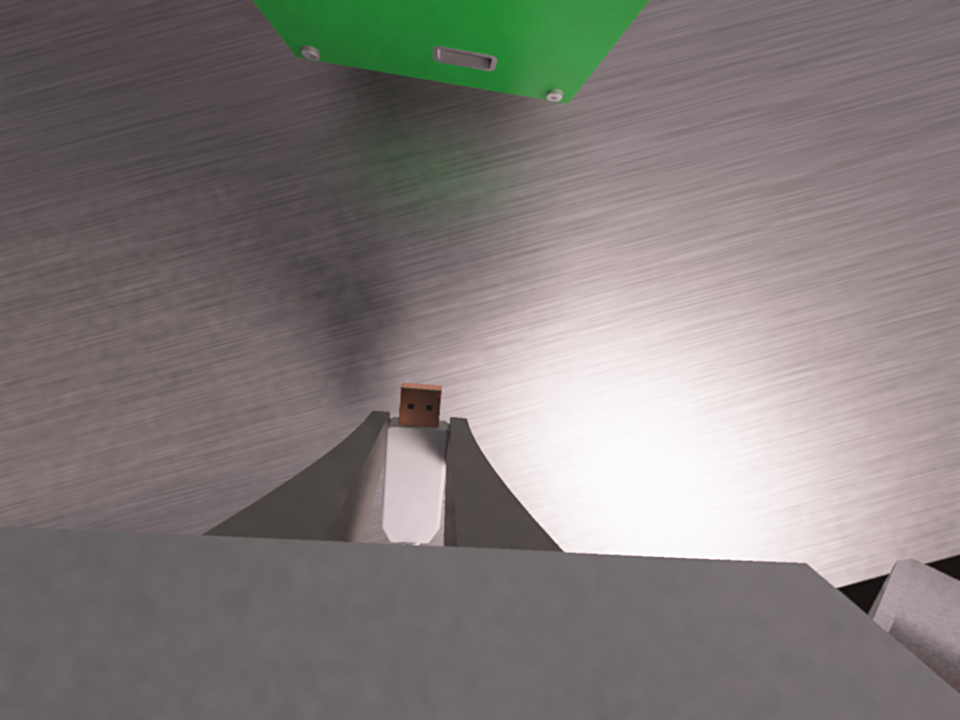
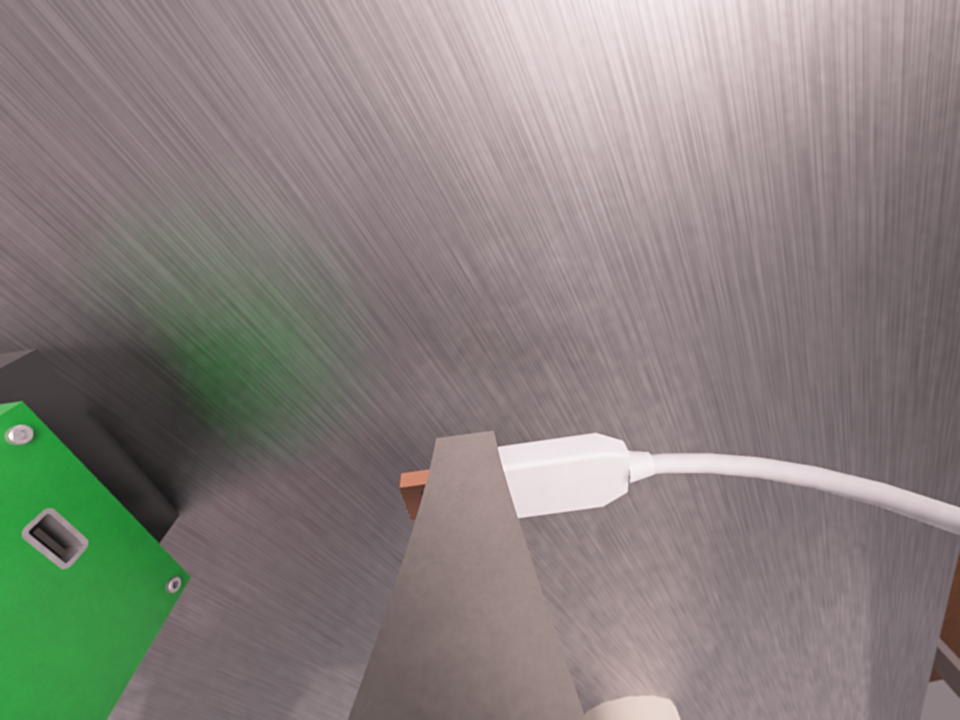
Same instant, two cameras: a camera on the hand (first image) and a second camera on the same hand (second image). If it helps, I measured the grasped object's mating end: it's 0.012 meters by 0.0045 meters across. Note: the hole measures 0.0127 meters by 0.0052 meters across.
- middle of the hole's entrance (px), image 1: (464, 58)
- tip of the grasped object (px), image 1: (421, 386)
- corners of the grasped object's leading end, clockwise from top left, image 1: (402, 382), (442, 385), (442, 390), (400, 387)
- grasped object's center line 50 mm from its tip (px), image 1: (410, 529)
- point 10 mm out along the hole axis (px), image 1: (460, 106)
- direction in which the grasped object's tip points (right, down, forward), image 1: [0.11, -0.96, -0.26]
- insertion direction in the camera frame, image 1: [0.12, -0.96, -0.25]
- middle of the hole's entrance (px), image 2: (57, 538)
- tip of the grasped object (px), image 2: (405, 497)
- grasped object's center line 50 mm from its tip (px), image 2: (612, 468)
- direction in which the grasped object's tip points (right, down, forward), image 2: [-0.99, 0.15, 0.03]
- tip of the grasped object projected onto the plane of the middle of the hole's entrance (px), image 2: (74, 540)
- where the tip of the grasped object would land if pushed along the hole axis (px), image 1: (449, 60)
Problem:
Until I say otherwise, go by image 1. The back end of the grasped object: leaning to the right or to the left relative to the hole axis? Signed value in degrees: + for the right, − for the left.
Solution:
0.3
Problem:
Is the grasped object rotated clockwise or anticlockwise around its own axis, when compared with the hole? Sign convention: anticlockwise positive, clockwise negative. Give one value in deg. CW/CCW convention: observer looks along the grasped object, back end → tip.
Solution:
0.0
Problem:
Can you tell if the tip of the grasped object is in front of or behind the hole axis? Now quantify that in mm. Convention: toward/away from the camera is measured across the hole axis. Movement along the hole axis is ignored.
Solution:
behind, 2.0 mm
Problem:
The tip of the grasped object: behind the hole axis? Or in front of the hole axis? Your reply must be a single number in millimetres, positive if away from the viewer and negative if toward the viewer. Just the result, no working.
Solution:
2.0
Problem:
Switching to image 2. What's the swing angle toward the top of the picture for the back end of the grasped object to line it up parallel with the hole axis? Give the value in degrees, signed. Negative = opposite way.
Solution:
-0.5
